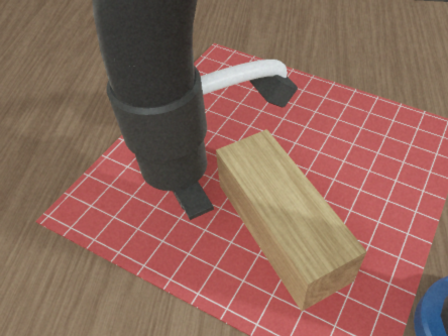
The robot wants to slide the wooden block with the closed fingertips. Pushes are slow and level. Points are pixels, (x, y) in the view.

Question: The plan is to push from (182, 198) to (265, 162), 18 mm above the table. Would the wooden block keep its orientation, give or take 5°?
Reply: No.
